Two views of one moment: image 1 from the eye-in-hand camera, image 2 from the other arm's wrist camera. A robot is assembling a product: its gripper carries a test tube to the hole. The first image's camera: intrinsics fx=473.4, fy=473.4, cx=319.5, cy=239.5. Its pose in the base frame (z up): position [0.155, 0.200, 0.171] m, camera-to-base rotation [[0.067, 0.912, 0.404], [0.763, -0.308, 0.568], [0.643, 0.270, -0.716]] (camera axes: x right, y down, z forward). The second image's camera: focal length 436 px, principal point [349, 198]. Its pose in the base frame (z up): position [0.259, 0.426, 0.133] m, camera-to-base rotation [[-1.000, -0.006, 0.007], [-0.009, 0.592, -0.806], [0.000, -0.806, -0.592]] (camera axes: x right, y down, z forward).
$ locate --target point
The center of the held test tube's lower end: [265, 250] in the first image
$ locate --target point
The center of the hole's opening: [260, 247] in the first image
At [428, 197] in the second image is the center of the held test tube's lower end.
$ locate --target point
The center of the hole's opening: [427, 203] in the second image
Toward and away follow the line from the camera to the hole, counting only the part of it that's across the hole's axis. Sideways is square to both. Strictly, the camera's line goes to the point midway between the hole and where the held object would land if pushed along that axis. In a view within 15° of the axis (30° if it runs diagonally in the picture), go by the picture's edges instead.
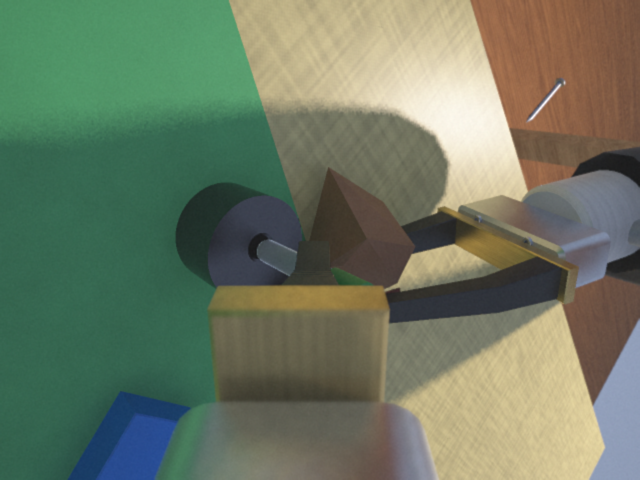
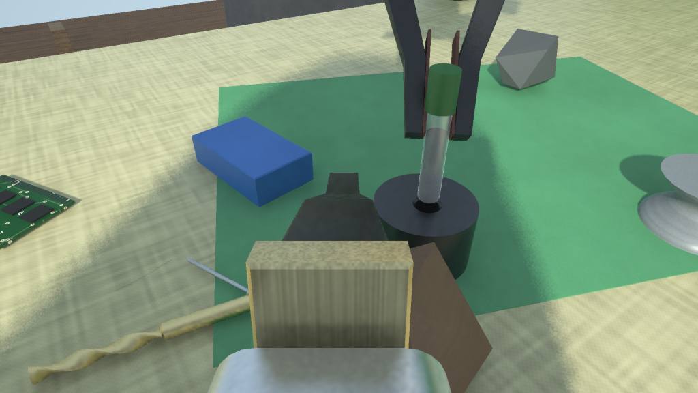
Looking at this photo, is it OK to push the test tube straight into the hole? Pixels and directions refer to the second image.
Yes. It's lined up and straight, so slide it straight in.
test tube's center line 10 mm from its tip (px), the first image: [281, 257]
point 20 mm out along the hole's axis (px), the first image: [292, 263]
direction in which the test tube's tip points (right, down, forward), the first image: [-0.65, -0.27, 0.71]
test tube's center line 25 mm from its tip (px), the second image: [435, 142]
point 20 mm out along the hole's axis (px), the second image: [433, 161]
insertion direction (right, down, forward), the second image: [0.00, 0.81, 0.59]
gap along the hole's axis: 3.3 mm
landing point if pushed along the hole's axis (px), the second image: [427, 203]
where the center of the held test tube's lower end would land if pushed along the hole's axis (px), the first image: [260, 247]
